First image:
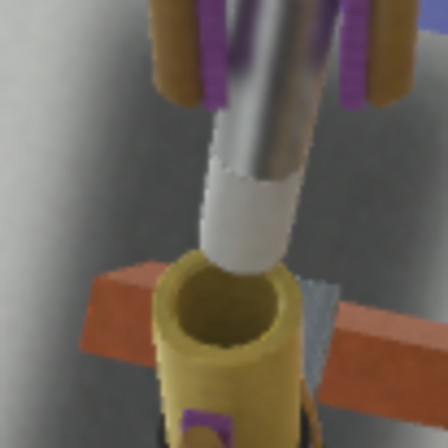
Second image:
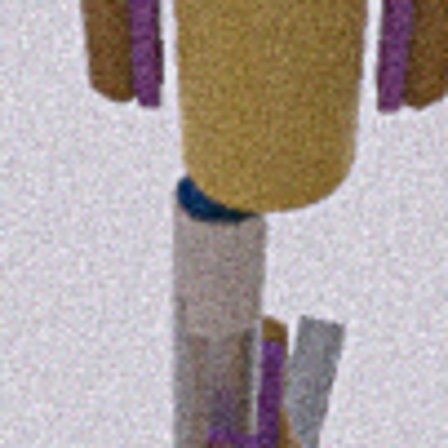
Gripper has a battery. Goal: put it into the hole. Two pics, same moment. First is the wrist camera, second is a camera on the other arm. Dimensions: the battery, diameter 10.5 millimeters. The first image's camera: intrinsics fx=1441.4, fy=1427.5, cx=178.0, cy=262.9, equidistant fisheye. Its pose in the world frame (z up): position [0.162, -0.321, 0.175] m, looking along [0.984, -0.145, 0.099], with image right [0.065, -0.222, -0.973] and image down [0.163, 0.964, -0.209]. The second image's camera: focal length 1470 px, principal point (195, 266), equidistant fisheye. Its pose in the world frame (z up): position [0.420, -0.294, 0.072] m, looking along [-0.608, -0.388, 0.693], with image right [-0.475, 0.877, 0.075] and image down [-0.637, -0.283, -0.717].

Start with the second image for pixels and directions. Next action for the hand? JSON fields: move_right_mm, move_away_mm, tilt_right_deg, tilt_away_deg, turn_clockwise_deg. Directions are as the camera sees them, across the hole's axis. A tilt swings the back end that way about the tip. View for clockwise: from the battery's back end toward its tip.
{"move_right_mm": 4.9, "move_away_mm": 0.9, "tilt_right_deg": 2, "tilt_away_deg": 8, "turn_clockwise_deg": 0}
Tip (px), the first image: (242, 240)
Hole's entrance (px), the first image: (226, 301)
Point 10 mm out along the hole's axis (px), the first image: (223, 250)
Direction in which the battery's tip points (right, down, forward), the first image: [-0.08, 0.60, 0.79]
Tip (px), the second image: (220, 192)
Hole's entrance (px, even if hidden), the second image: (268, 148)
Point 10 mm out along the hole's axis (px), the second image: (266, 211)
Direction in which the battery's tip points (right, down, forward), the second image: [0.01, -0.71, -0.70]
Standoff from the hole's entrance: 6.0 mm
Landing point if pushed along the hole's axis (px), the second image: (220, 154)
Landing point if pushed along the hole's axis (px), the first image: (244, 271)

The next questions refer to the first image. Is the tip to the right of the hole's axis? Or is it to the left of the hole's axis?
Right

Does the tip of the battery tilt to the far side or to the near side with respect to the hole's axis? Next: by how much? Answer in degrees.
Far side, 1°

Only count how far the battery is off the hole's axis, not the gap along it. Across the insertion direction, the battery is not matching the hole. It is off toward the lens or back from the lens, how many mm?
Back from the lens, 4.5 mm.

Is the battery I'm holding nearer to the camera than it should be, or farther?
It's farther than it should be.
